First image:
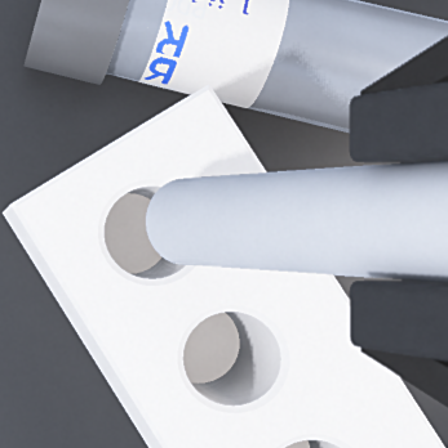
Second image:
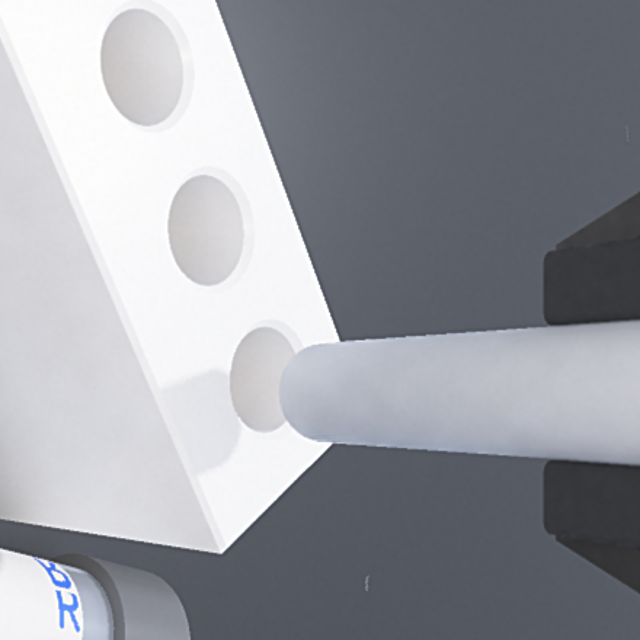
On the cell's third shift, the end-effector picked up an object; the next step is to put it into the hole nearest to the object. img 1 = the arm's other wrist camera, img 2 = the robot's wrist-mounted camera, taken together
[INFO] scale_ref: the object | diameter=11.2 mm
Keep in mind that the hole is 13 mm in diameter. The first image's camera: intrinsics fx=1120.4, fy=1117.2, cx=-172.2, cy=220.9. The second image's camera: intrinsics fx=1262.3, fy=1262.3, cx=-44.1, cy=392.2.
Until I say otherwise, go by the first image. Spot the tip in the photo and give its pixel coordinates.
[180, 221]
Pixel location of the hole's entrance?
[152, 232]
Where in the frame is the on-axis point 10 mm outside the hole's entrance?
[164, 232]
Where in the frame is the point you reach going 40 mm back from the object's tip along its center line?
[413, 221]
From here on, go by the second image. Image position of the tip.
[318, 392]
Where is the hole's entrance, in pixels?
[271, 380]
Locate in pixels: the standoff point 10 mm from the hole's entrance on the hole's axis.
[340, 380]
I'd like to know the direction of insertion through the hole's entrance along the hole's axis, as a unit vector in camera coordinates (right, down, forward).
[-0.59, -0.02, 0.81]
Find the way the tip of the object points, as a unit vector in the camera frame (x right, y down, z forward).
[-0.25, 0.00, 0.97]
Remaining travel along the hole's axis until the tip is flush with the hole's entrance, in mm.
9 mm
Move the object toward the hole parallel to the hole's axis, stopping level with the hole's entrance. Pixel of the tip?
[258, 391]
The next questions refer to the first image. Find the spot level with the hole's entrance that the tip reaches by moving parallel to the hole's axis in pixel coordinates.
[169, 222]
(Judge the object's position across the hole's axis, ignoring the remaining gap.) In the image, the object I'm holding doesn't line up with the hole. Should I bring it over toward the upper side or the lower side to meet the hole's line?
lower
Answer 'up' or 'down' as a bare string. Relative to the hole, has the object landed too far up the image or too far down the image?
up
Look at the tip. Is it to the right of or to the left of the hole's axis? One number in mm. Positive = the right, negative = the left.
2
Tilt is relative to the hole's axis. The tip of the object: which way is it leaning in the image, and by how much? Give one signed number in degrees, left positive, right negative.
21.9°
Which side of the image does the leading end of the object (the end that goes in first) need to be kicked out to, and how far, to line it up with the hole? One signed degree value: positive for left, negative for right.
-21.9°
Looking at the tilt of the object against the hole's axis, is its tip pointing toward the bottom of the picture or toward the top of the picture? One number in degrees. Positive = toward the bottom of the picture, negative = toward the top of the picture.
-0.9
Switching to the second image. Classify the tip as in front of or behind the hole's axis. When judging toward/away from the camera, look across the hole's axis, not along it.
In front
